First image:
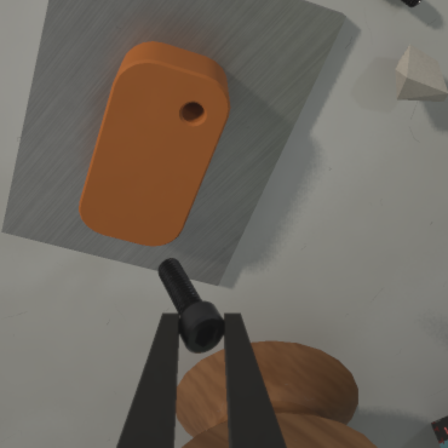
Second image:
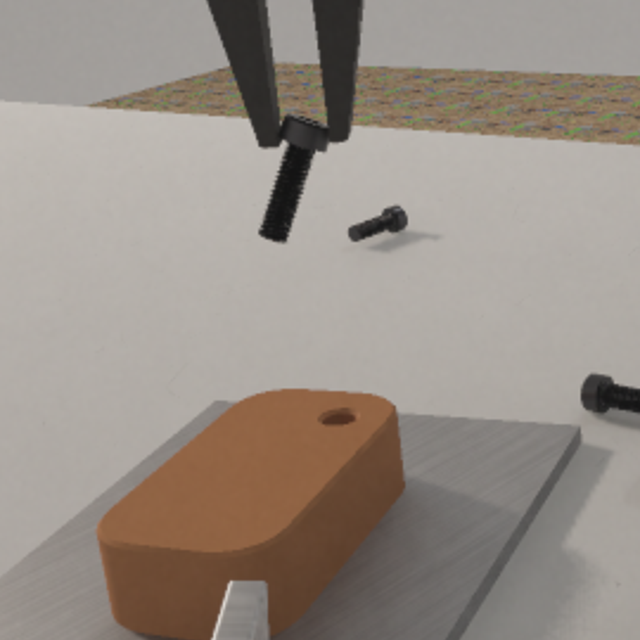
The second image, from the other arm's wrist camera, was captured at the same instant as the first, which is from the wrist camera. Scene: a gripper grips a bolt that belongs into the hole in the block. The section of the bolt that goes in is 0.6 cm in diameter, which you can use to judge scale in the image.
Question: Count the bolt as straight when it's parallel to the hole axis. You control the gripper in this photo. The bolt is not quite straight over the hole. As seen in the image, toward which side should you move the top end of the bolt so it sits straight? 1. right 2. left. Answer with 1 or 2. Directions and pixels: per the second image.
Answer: 2

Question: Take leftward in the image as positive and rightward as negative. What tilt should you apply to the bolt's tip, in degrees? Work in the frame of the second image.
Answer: -25°

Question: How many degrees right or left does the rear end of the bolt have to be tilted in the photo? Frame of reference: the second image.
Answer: 25° left.

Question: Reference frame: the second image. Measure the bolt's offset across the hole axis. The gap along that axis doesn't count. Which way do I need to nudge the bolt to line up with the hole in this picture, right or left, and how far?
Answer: Right, 8.5 mm

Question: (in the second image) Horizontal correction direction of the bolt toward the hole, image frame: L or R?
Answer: R

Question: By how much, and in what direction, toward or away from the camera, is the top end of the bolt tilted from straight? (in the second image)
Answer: 4° away from the camera

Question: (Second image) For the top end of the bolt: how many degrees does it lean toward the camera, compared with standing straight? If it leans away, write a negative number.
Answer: -4°

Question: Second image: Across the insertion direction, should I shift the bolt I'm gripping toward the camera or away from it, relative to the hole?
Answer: I should shift it away from the camera.

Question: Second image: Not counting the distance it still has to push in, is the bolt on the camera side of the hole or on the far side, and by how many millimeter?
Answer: On the camera side, 18.3 mm.
